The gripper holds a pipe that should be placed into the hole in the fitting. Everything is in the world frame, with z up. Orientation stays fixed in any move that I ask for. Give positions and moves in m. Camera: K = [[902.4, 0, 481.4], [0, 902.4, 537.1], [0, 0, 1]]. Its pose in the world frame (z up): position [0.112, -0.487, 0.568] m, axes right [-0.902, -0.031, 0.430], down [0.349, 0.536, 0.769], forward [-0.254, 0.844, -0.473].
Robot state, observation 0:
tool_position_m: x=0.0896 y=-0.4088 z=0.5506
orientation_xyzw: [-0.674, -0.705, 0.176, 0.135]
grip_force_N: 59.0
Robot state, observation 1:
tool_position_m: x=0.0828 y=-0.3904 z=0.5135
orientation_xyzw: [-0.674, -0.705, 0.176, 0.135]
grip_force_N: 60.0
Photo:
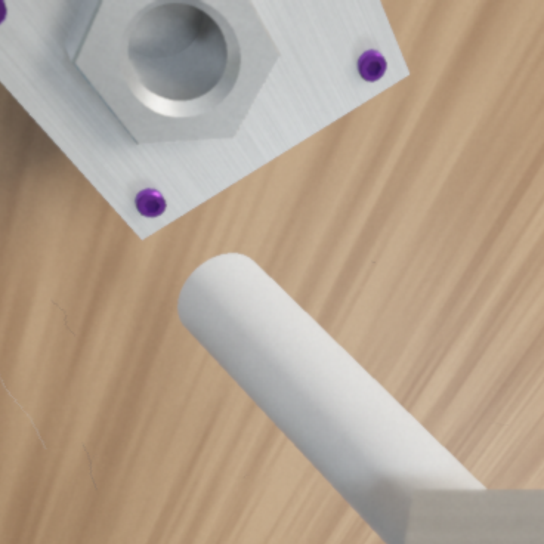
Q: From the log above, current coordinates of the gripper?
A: x=0.0828 y=-0.3904 z=0.5135
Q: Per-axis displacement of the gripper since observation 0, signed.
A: x=-0.0068 y=0.0184 z=-0.0371
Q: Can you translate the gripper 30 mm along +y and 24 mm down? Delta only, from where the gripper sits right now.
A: x=0.0000 y=0.0300 z=-0.0240
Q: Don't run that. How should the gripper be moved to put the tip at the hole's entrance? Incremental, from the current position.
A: x=-0.0068 y=-0.0194 z=-0.0282
